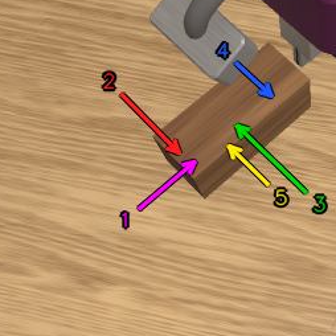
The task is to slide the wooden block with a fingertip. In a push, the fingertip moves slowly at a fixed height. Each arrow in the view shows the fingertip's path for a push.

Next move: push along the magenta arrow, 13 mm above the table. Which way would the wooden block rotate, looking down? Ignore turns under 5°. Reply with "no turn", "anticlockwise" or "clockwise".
no turn
